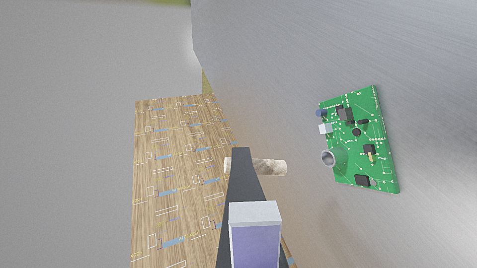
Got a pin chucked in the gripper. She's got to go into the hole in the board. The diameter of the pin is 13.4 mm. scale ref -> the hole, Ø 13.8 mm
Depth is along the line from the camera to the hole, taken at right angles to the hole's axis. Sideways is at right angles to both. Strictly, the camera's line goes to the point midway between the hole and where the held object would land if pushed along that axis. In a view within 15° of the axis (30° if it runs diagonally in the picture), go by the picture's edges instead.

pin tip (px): (283, 168)
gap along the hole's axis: 47.0 mm
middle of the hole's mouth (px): (327, 158)
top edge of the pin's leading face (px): (283, 161)
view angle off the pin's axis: 65°
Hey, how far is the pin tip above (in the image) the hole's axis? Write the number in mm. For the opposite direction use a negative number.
2.7
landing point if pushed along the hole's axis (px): (325, 156)
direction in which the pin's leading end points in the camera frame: [0.98, 0.09, 0.17]
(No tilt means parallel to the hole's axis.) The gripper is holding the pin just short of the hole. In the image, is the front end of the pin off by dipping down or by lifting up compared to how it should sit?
down
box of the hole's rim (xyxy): [321, 151, 333, 166]
